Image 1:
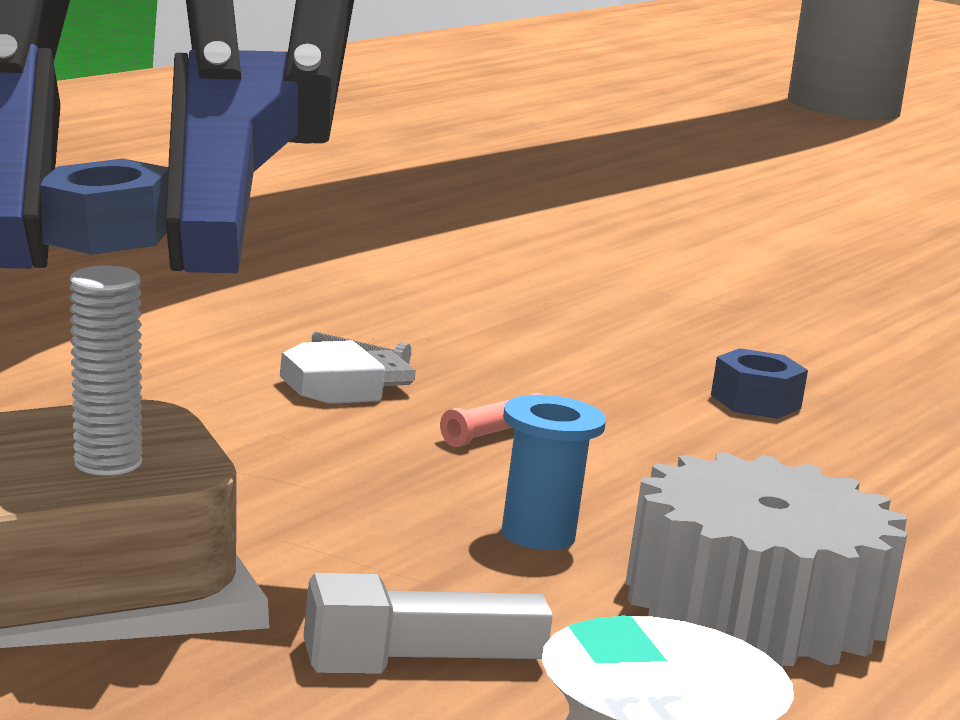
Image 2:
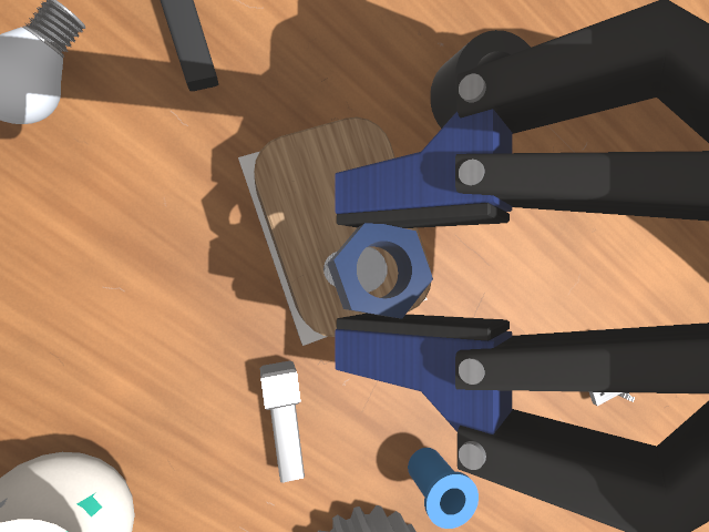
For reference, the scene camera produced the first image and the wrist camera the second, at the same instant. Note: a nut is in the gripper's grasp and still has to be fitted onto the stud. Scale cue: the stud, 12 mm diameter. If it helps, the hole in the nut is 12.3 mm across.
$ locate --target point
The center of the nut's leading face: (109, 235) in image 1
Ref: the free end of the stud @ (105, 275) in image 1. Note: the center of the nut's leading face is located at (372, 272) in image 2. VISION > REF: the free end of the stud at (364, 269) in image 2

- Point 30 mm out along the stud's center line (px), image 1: (102, 99)
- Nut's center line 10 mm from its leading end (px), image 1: (104, 177)
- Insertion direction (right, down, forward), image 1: [-0.05, 0.94, 0.34]
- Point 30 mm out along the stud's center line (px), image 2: (401, 269)
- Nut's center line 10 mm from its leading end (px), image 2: (384, 269)
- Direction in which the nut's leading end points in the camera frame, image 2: [-0.20, 0.07, 0.98]
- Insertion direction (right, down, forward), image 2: [-0.20, 0.00, 0.98]
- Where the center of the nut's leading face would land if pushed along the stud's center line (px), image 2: (366, 272)
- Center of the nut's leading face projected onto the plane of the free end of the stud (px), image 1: (109, 274)
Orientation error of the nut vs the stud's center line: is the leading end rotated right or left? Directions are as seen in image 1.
Right
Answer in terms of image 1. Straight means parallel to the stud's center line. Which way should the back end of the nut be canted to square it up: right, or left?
It should be canted right.
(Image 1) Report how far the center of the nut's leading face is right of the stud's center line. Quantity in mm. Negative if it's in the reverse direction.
+0.8
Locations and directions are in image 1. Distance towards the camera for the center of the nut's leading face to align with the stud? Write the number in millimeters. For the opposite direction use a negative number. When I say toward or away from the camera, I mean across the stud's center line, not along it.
+0.3
